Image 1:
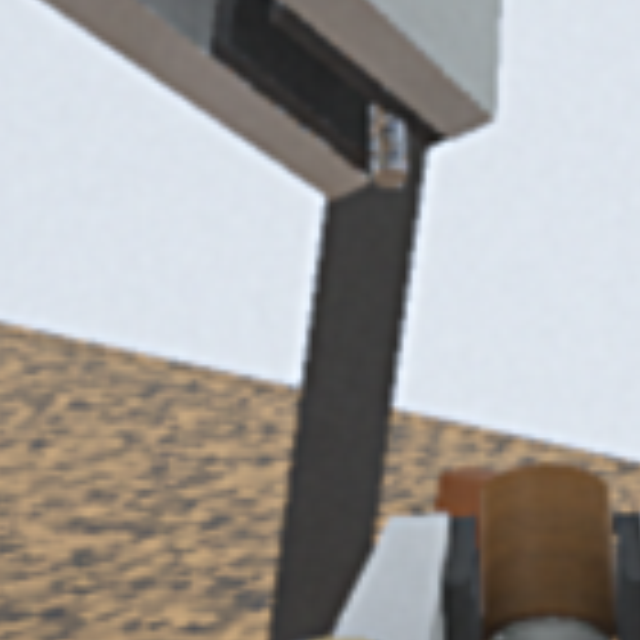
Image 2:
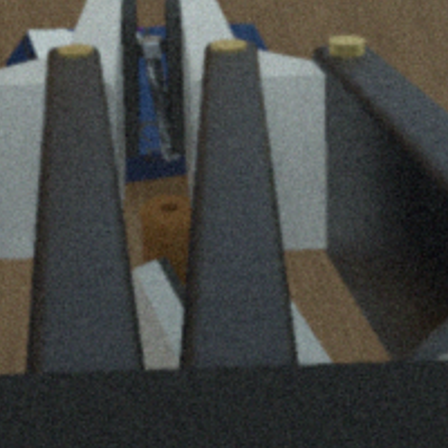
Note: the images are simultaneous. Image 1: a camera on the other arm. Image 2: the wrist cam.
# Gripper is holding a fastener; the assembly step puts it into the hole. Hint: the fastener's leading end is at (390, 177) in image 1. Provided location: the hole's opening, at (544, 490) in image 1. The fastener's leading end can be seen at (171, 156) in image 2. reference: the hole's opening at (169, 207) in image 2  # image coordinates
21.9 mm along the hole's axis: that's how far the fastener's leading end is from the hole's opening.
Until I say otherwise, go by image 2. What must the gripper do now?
Tilt the fastener's tail end 9 degrees to the right and 6 degrees toward the viewer, pivoting on its leading end. Move the fastener 0.6 mm to the left and 21.5 mm away from the viewer. Then slide it straight in.
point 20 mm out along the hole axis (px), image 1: (539, 298)
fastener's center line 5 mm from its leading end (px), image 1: (388, 136)
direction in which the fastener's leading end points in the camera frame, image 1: [0.08, 0.77, -0.64]
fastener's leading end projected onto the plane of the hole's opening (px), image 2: (174, 269)
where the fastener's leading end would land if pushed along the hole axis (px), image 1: (387, 399)
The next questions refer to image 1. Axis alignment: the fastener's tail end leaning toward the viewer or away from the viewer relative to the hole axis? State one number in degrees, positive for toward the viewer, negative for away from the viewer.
-10
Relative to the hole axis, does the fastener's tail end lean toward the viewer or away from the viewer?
away
